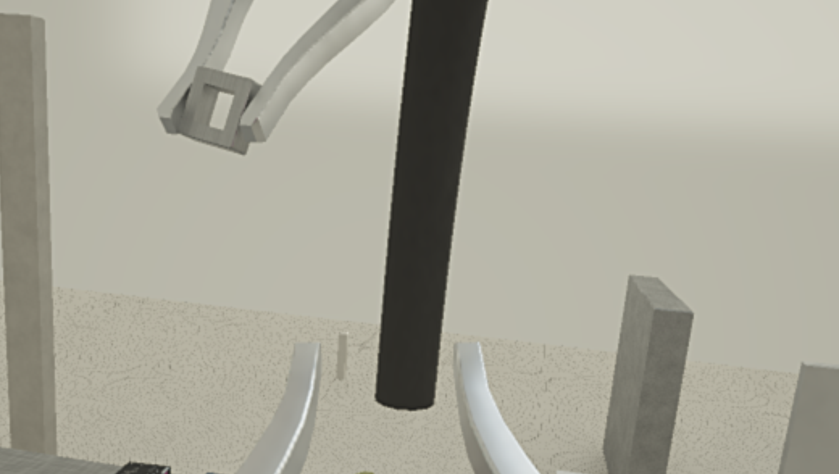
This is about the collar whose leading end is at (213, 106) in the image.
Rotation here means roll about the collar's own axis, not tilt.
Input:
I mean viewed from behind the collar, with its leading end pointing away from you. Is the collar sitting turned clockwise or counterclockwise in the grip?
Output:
Counterclockwise
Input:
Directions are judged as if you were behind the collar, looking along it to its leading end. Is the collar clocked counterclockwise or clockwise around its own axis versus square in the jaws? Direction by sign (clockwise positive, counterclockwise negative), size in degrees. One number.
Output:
-9
